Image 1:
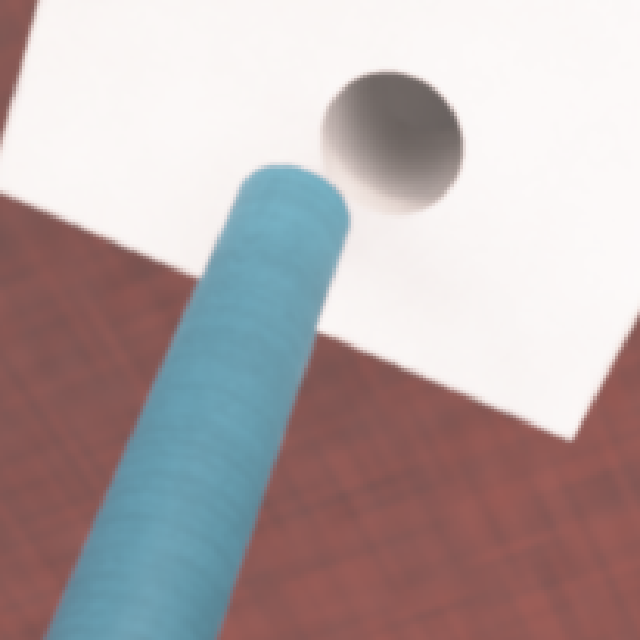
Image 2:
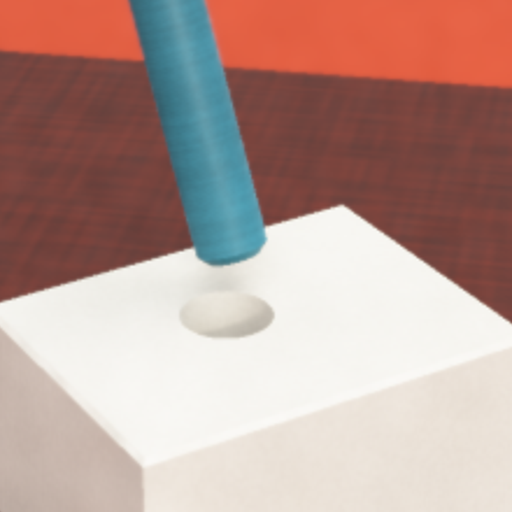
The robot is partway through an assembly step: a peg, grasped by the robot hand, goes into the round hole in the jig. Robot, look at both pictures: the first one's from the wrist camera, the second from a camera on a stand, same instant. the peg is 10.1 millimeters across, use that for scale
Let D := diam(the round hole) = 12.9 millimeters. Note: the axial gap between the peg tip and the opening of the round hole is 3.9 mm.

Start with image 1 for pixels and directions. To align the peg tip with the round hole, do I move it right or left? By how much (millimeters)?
8 mm right
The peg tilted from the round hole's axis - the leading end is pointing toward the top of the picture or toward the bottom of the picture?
up
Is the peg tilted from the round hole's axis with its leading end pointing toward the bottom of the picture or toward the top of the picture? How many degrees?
19.9 degrees up
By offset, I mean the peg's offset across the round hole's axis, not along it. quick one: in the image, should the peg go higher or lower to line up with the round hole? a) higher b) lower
a
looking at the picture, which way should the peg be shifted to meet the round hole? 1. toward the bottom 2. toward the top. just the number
2
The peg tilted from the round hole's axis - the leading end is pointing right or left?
right
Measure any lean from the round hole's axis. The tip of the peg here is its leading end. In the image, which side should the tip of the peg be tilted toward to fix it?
Left
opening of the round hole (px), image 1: (392, 145)
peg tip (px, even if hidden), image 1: (297, 202)
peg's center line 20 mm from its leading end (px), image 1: (238, 358)
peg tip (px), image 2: (234, 257)
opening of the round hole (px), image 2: (226, 314)
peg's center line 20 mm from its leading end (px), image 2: (197, 118)
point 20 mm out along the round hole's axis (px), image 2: (225, 182)
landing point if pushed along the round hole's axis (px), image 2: (234, 282)
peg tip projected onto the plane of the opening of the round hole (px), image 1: (306, 190)
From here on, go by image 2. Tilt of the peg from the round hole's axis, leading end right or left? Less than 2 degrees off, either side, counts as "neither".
right
